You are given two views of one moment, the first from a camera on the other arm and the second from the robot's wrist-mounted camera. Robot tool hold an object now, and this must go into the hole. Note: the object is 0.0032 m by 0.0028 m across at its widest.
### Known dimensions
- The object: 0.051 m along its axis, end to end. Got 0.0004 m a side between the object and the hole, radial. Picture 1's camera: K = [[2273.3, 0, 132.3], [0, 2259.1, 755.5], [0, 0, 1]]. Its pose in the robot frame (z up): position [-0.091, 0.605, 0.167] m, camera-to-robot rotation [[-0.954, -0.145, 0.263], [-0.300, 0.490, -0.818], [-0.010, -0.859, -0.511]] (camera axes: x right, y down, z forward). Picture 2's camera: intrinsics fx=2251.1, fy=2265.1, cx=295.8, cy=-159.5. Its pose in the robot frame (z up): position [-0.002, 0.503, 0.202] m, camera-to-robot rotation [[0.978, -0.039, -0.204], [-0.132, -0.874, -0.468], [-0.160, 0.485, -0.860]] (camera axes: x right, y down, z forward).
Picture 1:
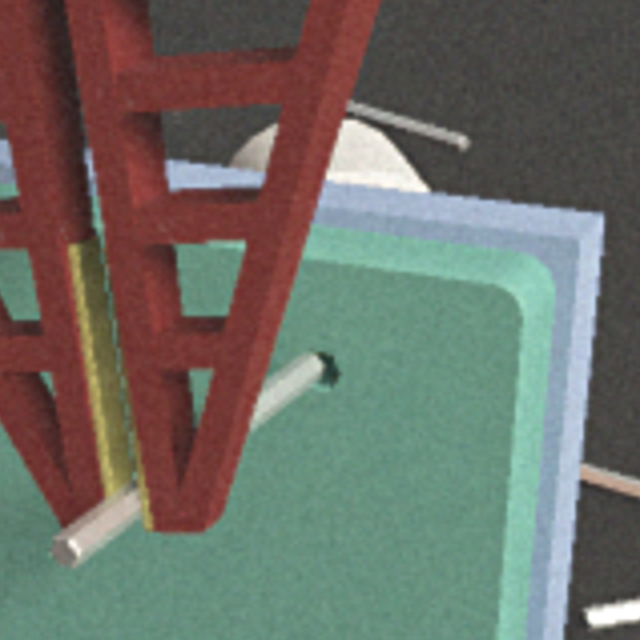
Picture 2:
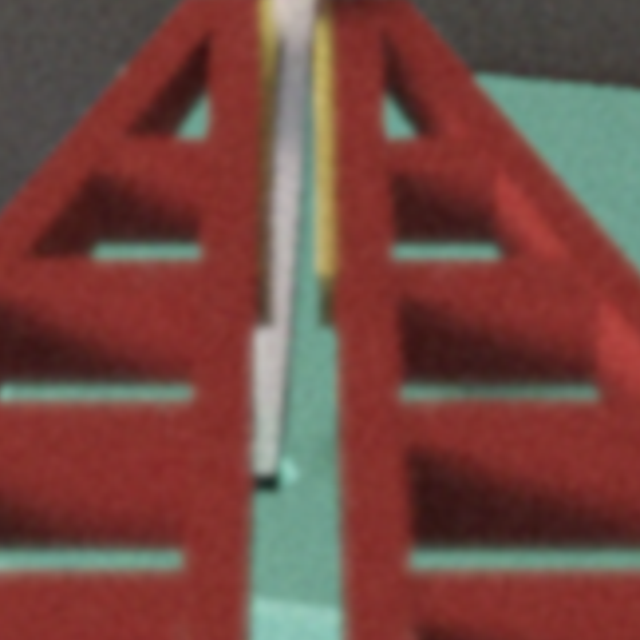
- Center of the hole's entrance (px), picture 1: [320, 371]
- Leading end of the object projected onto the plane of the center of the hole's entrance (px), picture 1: [319, 358]
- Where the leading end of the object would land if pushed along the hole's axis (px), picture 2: [263, 485]
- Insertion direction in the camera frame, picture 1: [0.43, -0.46, 0.77]
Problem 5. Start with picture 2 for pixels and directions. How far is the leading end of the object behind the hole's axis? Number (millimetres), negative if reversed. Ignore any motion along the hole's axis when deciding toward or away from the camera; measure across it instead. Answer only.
-1.4
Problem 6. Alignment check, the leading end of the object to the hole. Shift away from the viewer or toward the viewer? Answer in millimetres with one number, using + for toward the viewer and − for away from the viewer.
-1.4
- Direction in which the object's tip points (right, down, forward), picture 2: [-0.06, 0.86, 0.50]
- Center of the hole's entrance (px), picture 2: [265, 472]
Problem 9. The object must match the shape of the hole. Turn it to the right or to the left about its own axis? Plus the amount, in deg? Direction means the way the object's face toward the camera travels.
Hard to tell from this view: somewhere between 17° left and 13° right. I'd look again from closer, or from another side.
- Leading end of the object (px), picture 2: [263, 460]
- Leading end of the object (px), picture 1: [310, 366]
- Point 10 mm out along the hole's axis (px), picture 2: [265, 371]
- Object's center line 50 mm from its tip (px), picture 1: [68, 549]
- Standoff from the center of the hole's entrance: 2.5 mm
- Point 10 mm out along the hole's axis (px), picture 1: [284, 403]
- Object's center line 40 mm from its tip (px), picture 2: [298, 12]
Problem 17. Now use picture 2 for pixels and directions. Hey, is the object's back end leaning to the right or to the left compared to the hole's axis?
Right
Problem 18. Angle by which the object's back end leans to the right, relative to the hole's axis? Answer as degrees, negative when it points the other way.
3
